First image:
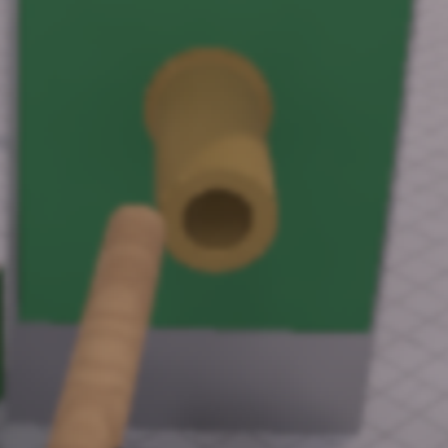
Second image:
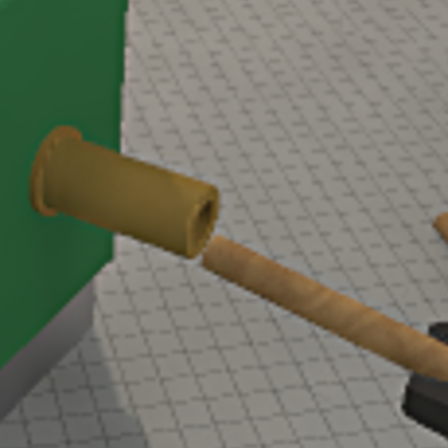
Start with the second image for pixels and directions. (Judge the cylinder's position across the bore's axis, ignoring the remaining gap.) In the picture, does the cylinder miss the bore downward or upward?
It misses downward in the picture.
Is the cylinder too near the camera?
Yes
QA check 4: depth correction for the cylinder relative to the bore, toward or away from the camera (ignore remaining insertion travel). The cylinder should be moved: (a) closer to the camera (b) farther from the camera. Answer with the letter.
b
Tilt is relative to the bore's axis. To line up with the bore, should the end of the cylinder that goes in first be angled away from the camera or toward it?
toward
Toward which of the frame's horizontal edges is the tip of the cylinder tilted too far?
Toward the top edge
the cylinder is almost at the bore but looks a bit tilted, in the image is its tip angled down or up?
its tip is angled up.
